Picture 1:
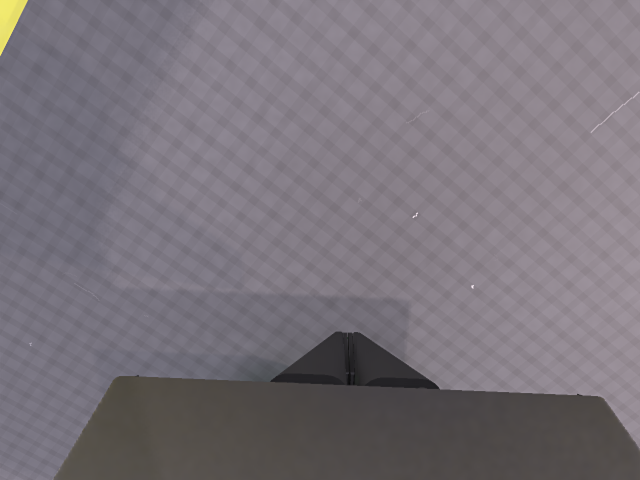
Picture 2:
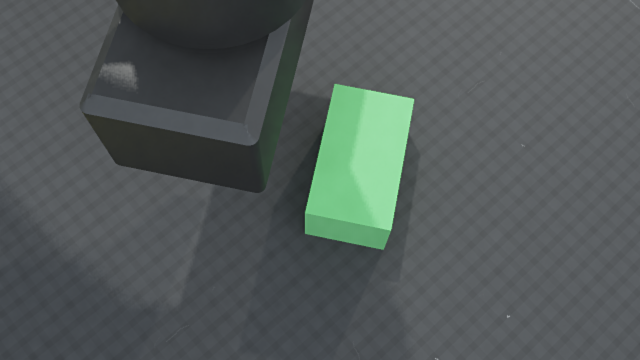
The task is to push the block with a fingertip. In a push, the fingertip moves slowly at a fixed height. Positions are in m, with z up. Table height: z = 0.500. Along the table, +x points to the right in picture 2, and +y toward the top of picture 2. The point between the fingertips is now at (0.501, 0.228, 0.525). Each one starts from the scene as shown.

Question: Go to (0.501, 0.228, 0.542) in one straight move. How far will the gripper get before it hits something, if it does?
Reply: All the way

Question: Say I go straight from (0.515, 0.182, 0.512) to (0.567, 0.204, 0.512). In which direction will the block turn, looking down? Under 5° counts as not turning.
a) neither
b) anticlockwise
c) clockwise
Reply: b

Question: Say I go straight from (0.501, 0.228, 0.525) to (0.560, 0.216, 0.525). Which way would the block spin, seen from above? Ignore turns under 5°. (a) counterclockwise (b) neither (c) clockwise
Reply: c

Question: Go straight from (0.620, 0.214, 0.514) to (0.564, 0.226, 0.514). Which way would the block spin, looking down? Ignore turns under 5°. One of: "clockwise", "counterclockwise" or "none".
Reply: counterclockwise

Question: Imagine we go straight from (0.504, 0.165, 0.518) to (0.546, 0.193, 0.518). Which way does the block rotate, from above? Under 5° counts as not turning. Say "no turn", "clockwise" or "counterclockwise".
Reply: counterclockwise

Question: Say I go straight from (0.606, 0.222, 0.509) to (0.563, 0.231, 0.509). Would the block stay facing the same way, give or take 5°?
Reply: No.

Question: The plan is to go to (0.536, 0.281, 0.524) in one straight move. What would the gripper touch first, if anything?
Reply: Nothing

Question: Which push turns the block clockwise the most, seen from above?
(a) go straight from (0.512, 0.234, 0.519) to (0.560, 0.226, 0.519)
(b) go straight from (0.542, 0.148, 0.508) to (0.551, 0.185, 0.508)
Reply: (a)

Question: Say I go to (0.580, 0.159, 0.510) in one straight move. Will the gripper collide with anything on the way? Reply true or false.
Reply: true

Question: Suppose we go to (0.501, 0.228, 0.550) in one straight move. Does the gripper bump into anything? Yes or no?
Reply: No
